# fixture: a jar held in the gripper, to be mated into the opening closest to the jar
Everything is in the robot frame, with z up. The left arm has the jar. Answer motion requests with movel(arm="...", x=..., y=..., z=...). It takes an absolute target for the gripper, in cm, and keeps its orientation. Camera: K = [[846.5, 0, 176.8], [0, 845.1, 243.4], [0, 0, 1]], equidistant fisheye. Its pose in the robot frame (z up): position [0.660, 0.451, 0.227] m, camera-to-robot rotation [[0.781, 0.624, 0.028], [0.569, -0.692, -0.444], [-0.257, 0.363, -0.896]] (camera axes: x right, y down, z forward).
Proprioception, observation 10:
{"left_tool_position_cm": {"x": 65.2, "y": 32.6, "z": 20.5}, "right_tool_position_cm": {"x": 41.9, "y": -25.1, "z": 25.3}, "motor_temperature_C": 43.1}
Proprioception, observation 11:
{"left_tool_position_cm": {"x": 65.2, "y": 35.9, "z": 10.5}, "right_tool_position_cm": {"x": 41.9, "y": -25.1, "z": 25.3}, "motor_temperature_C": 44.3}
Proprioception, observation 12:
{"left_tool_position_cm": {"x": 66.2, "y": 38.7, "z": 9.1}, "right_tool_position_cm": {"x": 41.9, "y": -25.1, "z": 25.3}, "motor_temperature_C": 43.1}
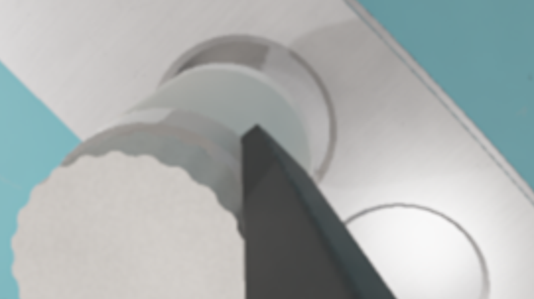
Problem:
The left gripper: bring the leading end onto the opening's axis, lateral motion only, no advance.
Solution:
movel(arm="left", x=66.2, y=38.7, z=9.1)
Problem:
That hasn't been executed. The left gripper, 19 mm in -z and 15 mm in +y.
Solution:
movel(arm="left", x=66.2, y=40.2, z=7.2)
